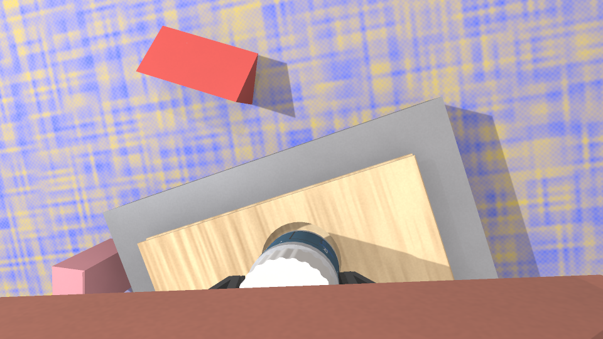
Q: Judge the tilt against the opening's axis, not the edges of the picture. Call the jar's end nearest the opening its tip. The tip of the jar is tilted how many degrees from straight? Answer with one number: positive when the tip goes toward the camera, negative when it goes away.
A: -8°
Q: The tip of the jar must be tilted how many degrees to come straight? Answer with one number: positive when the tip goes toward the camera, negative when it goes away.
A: +8°
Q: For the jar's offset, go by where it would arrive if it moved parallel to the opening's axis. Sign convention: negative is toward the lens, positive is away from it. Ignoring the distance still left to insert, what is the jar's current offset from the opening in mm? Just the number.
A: -1
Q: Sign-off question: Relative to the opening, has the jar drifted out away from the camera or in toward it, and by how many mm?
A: In toward the camera, 1 mm
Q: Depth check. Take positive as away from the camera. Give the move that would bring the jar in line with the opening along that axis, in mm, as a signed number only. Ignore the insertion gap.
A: +1
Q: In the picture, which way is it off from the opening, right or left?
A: right
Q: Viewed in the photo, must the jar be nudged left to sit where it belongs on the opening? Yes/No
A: Yes
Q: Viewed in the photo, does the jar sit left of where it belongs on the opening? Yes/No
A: No
